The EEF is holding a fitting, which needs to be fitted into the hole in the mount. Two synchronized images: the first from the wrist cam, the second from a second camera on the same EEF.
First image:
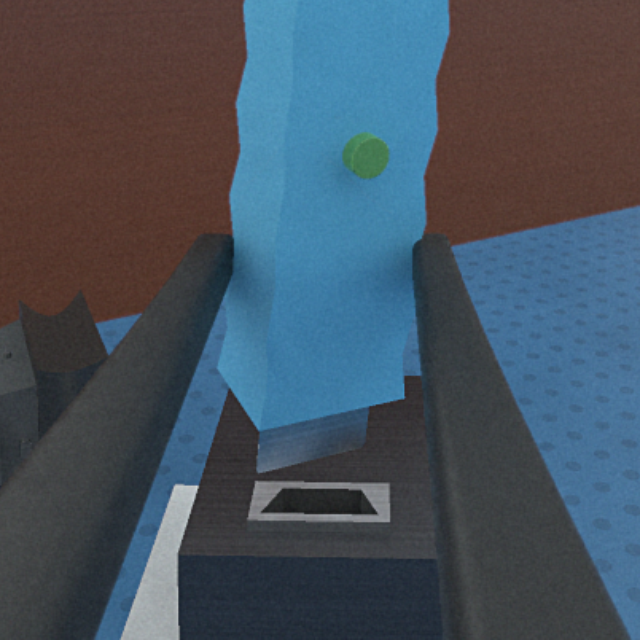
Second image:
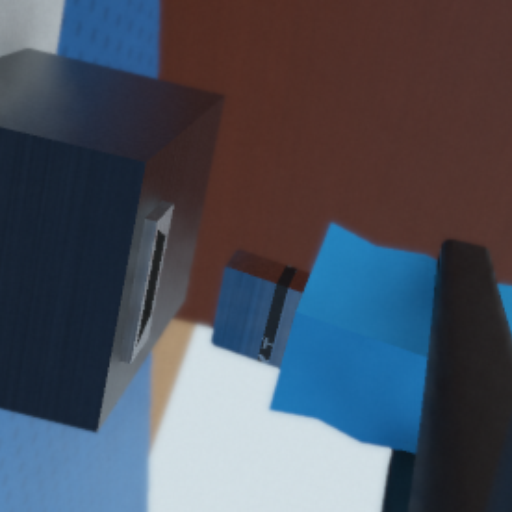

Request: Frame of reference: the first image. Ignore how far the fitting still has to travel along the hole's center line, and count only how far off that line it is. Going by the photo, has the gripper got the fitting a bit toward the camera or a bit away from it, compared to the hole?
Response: A bit toward the camera, 2.8 mm.
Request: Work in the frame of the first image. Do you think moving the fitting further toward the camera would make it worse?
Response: Yes
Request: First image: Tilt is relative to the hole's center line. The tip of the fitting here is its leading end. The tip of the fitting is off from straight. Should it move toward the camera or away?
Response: toward
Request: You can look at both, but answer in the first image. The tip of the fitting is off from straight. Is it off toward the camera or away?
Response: away
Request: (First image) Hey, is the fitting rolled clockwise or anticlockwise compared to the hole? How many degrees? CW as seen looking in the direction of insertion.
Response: 29° anticlockwise
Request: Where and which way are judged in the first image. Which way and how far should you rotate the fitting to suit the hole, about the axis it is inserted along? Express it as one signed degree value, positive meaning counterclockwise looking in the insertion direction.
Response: -29°
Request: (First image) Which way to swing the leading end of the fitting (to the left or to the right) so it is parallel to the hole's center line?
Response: Right
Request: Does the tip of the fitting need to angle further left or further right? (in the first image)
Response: Further right
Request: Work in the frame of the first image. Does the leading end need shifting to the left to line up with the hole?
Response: No
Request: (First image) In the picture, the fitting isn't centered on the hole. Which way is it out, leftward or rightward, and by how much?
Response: Leftward, 2.8 mm
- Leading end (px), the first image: (303, 449)
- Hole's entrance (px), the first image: (320, 501)
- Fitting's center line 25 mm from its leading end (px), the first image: (317, 302)
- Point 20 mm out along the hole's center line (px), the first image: (321, 386)
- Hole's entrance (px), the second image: (152, 282)
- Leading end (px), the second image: (224, 291)
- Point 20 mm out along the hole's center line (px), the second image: (283, 314)
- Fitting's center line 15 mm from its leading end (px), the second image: (322, 325)
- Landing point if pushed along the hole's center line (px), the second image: (150, 273)
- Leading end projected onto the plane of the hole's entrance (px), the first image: (303, 512)
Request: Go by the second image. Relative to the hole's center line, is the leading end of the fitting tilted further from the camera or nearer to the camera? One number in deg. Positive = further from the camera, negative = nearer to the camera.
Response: 0
